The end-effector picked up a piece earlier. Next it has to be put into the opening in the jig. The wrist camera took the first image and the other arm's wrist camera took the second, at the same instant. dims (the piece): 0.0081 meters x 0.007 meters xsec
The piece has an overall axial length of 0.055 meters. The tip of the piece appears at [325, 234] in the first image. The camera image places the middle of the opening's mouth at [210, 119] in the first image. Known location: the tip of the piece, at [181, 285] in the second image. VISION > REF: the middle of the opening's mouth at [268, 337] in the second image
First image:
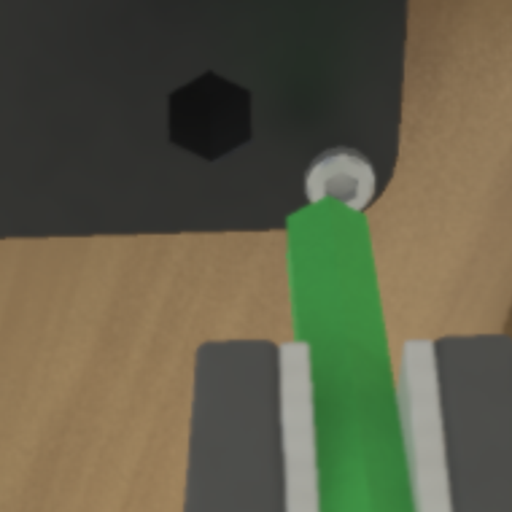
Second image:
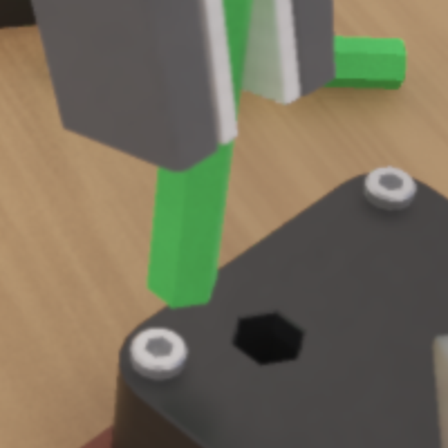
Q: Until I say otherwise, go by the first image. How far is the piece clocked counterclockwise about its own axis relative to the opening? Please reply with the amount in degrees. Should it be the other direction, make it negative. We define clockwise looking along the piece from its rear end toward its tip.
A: -1
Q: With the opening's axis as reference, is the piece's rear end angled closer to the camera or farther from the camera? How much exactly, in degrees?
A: 0°
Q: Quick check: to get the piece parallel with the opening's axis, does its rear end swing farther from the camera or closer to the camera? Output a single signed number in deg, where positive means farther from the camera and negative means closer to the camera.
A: 0
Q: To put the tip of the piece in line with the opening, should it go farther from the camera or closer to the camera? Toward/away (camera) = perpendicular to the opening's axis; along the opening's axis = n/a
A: closer
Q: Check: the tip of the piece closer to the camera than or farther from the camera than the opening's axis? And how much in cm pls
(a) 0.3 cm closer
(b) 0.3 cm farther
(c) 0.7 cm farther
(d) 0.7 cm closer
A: c
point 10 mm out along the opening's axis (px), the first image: [212, 172]
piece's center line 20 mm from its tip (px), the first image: [342, 361]
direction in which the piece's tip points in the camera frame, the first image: [0.00, -0.70, 0.71]
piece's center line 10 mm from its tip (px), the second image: [188, 220]
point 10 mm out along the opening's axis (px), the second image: [278, 276]
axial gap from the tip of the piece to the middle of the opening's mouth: 1.1 cm
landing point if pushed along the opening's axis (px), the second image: [173, 352]
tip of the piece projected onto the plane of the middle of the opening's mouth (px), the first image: [318, 174]
